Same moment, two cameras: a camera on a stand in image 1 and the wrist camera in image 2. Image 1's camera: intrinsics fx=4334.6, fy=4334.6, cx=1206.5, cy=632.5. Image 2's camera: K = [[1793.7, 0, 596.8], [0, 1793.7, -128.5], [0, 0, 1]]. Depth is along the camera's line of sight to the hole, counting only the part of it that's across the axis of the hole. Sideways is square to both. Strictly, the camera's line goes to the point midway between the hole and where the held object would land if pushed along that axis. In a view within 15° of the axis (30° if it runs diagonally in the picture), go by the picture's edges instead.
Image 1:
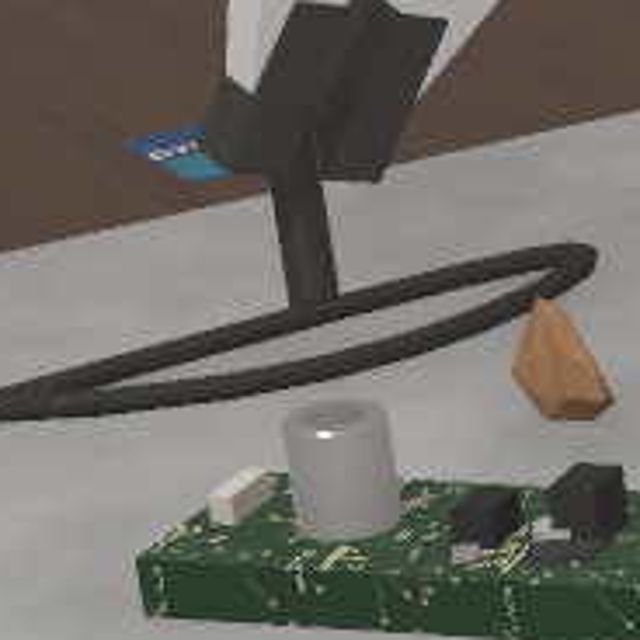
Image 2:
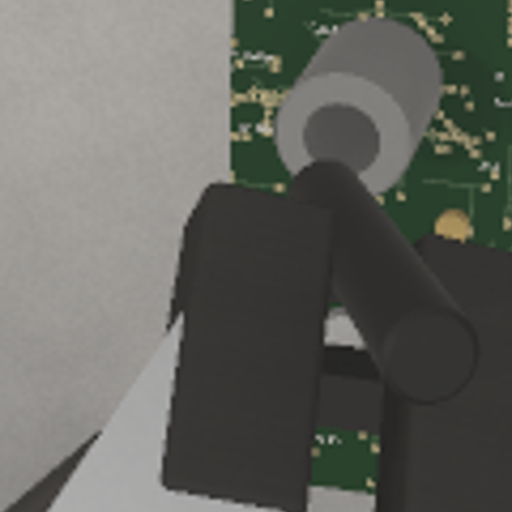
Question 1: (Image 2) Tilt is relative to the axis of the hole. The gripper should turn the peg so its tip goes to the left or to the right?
So the tip goes to the right.
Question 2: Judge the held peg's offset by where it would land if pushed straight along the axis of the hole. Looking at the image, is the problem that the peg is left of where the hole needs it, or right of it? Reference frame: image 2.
It's right of it.
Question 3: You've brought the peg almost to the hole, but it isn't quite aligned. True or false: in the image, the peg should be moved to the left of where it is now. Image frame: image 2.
True
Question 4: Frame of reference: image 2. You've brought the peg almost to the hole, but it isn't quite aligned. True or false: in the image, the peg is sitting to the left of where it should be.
False
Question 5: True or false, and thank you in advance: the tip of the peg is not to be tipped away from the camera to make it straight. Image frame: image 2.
True
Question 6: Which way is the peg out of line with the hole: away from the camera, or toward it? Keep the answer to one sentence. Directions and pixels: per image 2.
It is out of line toward the camera.
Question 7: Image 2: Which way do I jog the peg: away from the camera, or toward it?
away
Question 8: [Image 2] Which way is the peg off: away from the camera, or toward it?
toward
